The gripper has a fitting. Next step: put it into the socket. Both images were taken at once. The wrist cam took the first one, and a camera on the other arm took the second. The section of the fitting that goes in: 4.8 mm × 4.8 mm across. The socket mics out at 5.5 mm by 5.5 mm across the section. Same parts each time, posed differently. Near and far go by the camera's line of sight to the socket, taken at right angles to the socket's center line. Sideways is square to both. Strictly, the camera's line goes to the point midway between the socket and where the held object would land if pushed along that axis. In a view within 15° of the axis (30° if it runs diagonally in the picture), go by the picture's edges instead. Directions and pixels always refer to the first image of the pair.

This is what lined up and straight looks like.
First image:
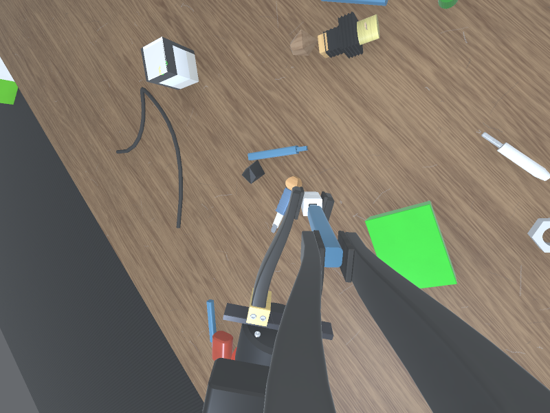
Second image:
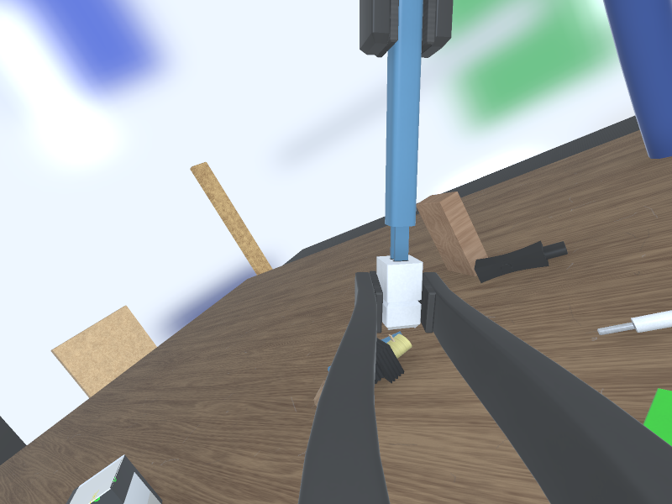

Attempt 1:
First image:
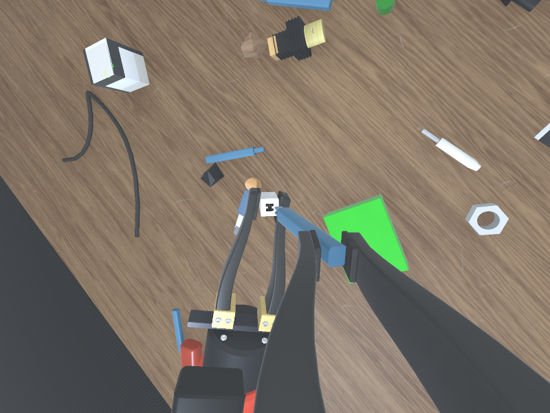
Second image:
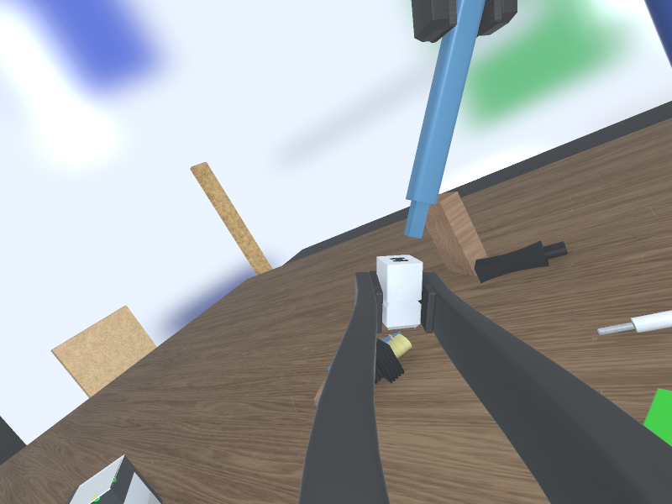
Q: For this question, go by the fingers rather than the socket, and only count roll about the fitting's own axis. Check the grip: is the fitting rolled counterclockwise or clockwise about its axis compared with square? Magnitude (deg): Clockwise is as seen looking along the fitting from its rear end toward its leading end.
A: 0.2° counterclockwise
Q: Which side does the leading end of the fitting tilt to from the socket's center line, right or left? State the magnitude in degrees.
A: 11.5° left
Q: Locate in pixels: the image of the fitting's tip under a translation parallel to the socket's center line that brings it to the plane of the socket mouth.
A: (276, 206)

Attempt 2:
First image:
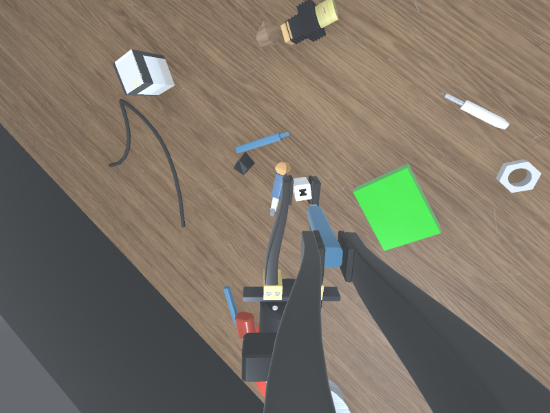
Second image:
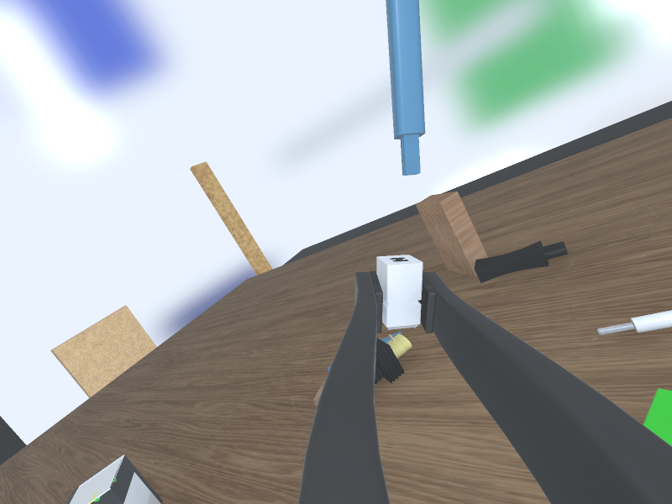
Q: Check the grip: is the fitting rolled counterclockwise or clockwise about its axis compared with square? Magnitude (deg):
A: 0.5° counterclockwise
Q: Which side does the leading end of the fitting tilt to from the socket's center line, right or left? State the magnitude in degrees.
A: 1.5° right
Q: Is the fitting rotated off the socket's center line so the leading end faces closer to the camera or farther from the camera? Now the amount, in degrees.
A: 5.7° farther
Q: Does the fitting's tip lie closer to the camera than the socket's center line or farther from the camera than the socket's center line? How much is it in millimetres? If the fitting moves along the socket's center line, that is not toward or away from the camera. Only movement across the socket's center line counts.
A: 3.2 mm farther
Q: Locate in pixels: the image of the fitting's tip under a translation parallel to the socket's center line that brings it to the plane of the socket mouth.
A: (306, 195)

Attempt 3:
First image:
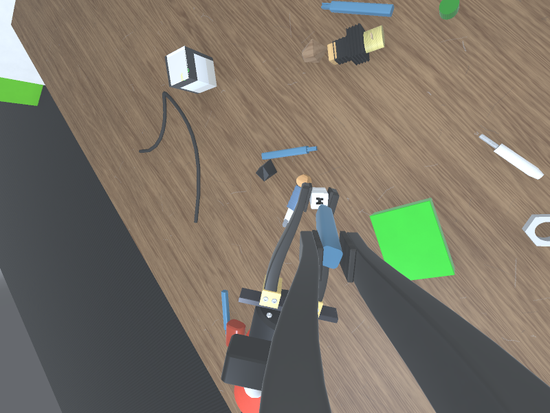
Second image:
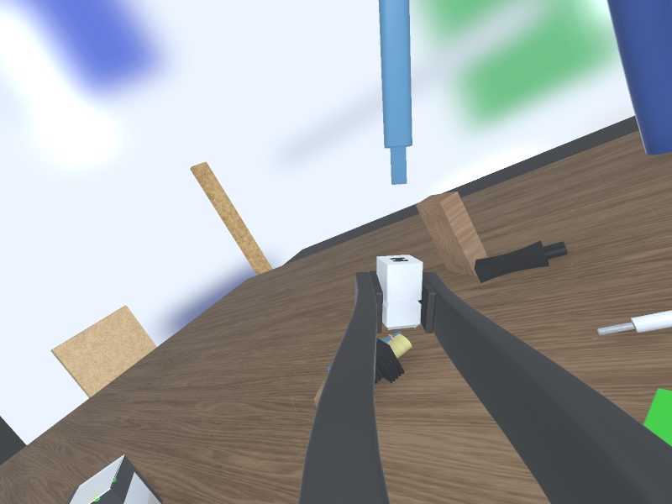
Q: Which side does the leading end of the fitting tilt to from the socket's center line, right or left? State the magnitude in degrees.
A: 3.3° right
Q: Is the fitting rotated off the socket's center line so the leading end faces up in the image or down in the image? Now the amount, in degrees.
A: 0.0°
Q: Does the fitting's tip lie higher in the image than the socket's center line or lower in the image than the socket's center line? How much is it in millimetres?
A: 1.8 mm higher
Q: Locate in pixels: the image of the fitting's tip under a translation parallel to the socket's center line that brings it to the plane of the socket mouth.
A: (319, 198)

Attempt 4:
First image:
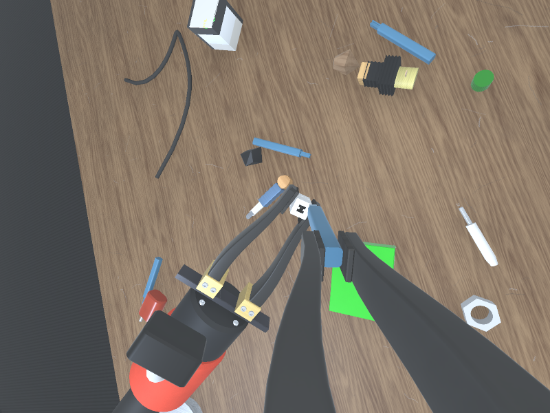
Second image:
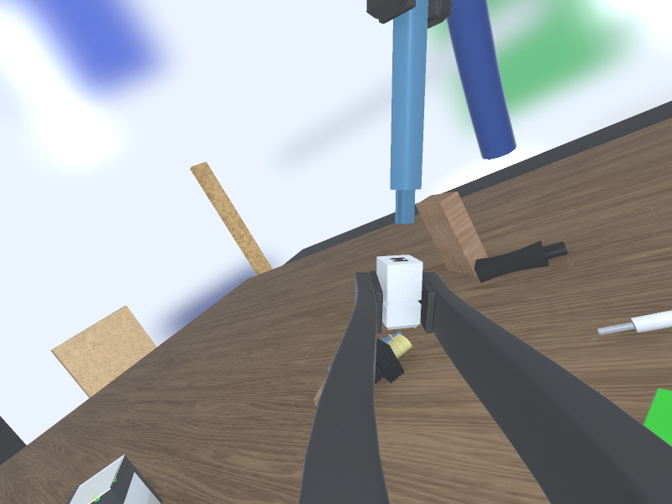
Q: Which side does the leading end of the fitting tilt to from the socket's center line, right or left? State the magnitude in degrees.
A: 0.0°
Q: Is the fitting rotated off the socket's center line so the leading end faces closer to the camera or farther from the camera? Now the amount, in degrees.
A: 0.0°
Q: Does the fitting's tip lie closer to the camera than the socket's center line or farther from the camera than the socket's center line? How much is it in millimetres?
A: 2.1 mm closer
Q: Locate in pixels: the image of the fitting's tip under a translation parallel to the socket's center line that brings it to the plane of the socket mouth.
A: (311, 203)
